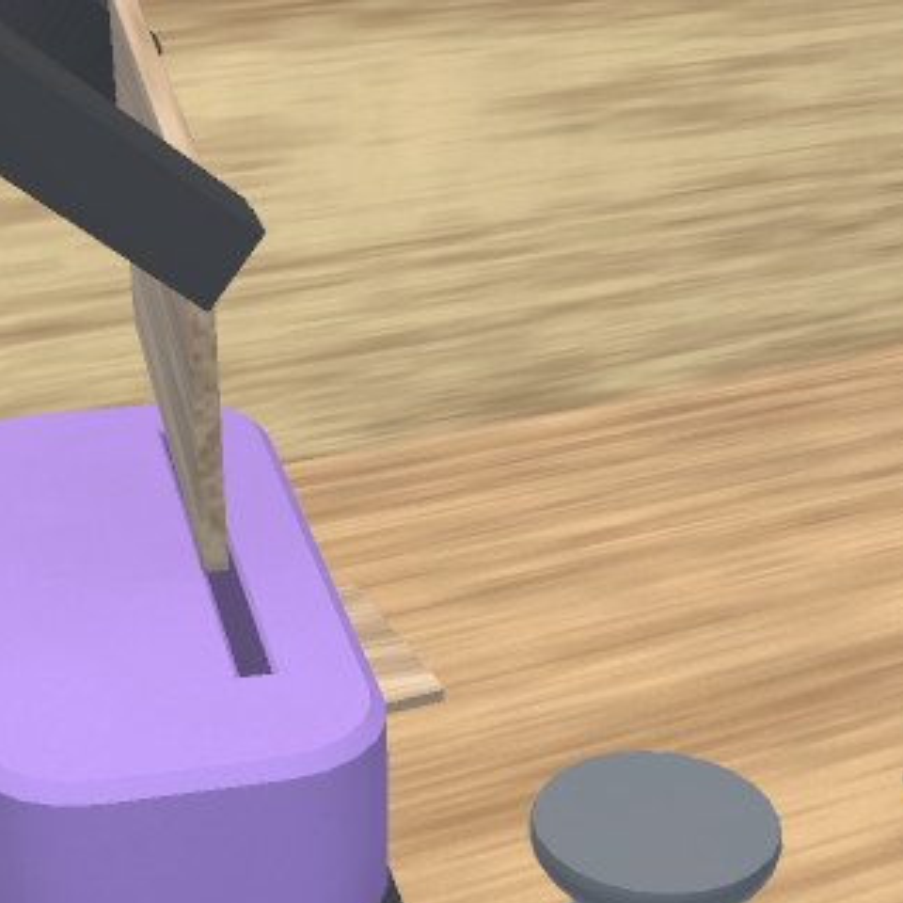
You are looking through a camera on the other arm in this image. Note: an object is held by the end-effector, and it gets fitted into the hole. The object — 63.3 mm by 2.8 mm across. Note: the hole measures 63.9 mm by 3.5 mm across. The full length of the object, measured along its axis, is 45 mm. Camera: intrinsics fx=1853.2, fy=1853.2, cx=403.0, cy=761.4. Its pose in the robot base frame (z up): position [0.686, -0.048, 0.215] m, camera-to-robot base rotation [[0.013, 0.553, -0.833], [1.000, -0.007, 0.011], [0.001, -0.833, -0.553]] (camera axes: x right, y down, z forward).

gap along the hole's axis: 3.3 mm
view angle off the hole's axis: 64°
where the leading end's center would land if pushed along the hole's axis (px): (178, 459)
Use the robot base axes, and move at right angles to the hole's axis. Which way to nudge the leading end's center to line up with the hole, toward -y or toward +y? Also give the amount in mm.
+y, 5.6 mm
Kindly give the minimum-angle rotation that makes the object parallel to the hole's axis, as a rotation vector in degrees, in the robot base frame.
[1, -6, 0]
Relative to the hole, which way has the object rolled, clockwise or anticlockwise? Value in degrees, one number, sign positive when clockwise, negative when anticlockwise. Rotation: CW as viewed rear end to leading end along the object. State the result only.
0
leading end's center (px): (176, 434)
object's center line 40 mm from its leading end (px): (155, 115)
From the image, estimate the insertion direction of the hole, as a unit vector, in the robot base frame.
[0.00, 0.00, -1.00]
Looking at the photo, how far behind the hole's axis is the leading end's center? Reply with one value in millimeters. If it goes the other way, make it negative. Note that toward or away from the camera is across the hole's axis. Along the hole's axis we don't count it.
21.8
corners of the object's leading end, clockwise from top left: (134, 323), (155, 322), (228, 570), (203, 573)
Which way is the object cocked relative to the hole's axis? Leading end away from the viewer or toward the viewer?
away
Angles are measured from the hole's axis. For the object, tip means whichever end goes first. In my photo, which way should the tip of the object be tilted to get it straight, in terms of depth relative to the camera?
Toward the camera
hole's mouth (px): (210, 535)
